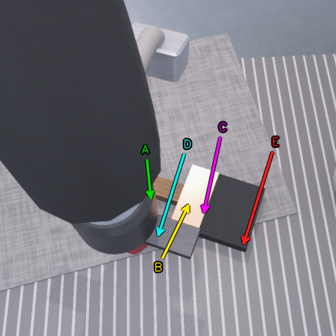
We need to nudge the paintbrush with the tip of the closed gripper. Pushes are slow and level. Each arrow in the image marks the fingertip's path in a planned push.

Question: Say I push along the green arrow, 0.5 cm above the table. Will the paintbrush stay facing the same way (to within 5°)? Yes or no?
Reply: No
